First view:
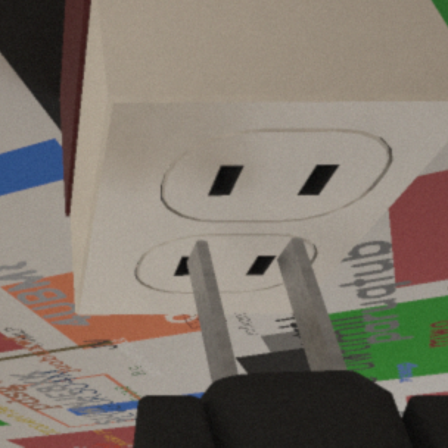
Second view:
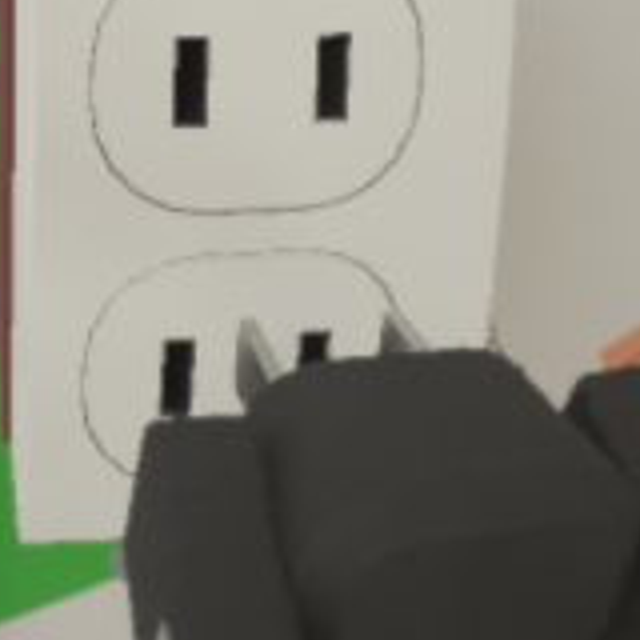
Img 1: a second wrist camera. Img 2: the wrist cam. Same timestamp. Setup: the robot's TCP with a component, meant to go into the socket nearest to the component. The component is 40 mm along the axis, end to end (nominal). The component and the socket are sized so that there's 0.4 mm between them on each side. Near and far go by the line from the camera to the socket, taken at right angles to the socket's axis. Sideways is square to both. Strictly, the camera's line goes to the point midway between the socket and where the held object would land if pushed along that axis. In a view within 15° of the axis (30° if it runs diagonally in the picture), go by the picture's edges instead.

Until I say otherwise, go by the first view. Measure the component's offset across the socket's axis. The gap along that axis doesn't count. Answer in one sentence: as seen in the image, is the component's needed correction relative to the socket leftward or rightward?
Its needed correction is rightward.
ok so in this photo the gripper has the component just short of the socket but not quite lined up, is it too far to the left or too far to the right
too far to the left
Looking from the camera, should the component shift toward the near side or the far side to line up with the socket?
Near side
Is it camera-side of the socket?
No.
